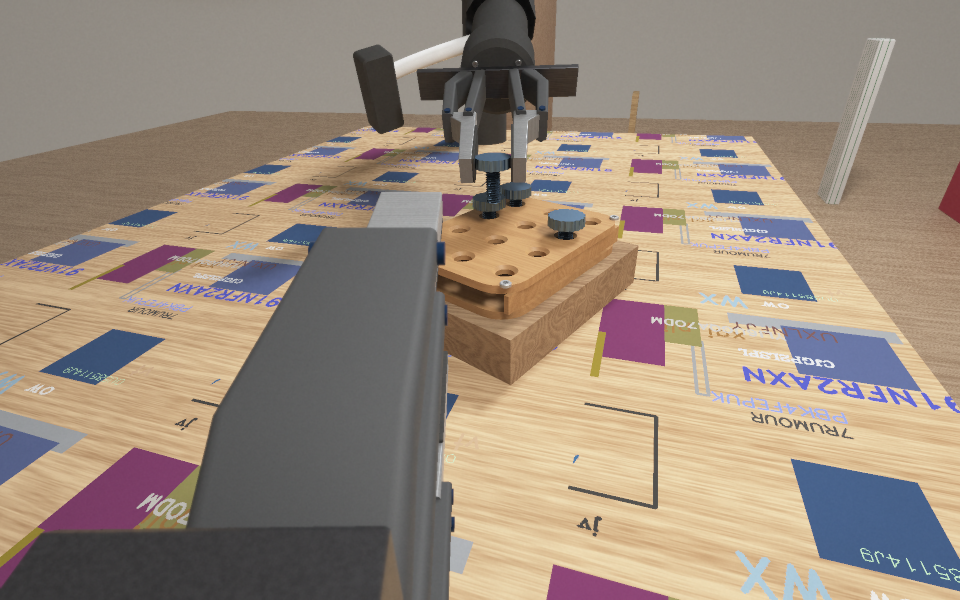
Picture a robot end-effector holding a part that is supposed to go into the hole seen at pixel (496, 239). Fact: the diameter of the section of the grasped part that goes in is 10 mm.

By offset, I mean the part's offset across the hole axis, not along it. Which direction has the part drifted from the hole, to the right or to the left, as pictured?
It has drifted to the left.
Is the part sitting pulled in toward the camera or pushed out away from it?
Pushed out away from the camera, 25 mm.
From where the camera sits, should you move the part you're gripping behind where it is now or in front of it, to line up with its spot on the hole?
In front
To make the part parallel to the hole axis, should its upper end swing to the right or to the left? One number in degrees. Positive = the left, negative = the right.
0
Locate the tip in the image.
(493, 202)
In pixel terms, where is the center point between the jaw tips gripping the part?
(492, 170)
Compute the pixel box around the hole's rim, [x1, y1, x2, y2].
[487, 236, 504, 243]
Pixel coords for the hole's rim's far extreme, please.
(496, 236)
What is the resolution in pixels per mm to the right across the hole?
1.5
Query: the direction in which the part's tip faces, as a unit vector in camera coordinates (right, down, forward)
[0.03, 0.87, 0.50]
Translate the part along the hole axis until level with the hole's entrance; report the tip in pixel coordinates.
(494, 225)
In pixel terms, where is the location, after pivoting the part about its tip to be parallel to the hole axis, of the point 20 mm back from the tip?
(493, 172)
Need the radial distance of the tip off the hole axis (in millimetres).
25
